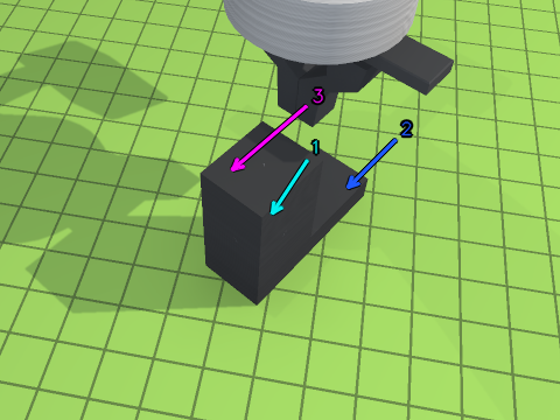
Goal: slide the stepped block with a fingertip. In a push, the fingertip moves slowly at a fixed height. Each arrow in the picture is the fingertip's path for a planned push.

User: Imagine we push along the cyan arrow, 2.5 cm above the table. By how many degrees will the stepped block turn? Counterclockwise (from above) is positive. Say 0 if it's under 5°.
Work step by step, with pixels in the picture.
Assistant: The push goes from (306, 160) to (272, 212).
In the picture, it goes mostly down.
The center of mass is at (271, 212).
The push's line passes through the center of mass.
Pushing down, through the center of mass, slides it with almost no turn.
Answer: 0
